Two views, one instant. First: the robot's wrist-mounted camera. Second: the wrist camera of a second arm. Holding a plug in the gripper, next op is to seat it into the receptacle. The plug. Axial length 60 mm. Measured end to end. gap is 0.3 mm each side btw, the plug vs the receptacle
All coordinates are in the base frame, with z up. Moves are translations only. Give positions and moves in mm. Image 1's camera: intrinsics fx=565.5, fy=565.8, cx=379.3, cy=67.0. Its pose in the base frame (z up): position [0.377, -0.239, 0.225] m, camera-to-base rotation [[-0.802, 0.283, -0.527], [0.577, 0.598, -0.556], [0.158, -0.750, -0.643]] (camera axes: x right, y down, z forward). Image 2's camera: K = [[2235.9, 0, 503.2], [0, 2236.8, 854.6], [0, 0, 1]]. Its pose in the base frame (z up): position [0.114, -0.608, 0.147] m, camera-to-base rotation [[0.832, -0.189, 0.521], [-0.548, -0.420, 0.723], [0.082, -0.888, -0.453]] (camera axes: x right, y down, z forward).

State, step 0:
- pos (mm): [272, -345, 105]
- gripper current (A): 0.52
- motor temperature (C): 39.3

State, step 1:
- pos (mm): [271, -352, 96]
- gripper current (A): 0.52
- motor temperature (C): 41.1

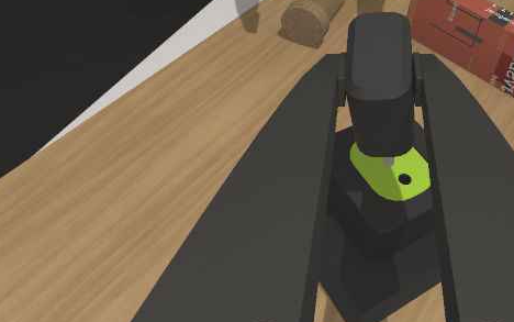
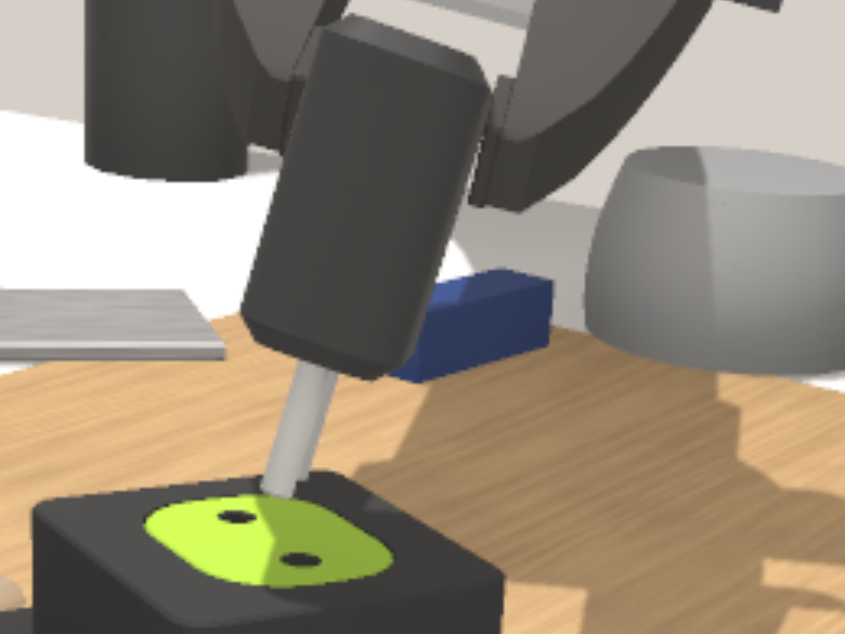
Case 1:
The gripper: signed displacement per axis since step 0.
[-1, -7, -9]
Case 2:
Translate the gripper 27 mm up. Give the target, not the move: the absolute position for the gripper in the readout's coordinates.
[271, -352, 123]
